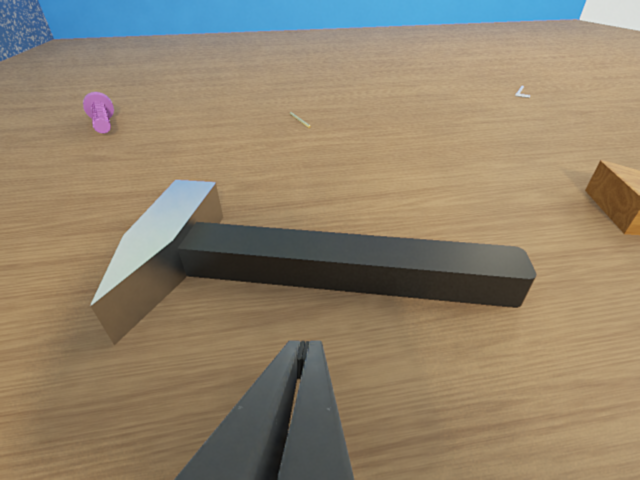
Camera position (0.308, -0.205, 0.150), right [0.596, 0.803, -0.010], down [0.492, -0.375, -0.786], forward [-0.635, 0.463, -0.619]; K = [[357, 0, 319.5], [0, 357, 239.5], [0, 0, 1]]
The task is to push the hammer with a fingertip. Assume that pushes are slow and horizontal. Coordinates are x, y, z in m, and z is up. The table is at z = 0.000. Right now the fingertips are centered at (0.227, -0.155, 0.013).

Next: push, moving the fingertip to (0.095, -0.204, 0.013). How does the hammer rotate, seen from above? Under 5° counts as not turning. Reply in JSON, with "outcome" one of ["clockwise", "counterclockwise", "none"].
{"outcome": "clockwise"}

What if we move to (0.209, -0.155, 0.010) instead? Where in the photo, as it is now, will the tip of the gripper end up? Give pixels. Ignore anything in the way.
(284, 327)

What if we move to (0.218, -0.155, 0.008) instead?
(294, 341)

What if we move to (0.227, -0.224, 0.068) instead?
(78, 362)
